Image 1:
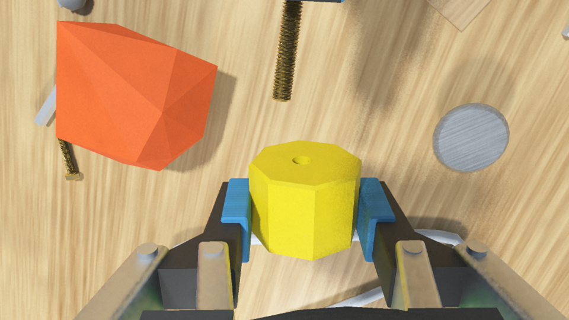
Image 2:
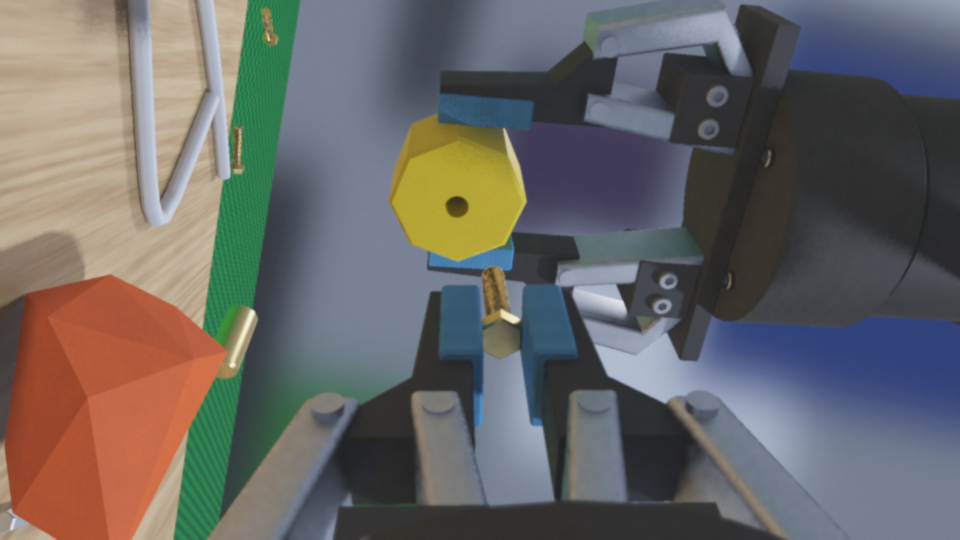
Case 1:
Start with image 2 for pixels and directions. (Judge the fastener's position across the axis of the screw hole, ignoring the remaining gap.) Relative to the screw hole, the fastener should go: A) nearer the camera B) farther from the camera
A
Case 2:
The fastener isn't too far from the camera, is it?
Yes, it is.
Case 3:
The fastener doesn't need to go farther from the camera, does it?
No, it doesn't.
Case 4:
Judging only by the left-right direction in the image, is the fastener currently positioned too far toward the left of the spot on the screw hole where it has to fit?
No
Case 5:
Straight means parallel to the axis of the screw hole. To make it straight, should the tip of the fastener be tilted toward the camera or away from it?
The tip should be tilted 7° toward the camera.
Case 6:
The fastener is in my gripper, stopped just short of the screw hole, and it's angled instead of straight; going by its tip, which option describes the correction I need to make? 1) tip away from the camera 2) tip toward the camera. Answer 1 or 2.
2
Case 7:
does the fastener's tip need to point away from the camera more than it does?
no
